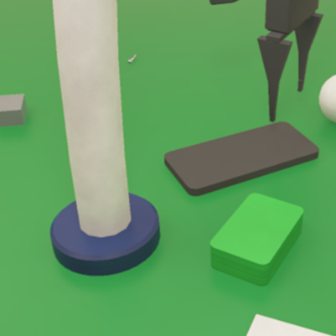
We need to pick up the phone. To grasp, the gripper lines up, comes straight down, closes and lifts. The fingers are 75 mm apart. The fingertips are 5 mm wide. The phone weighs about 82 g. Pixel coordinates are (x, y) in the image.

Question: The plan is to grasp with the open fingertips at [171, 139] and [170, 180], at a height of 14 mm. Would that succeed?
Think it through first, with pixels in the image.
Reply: Way in: clear.
Between the pads: nothing. They close 5 mm short of it.
Answer: No.
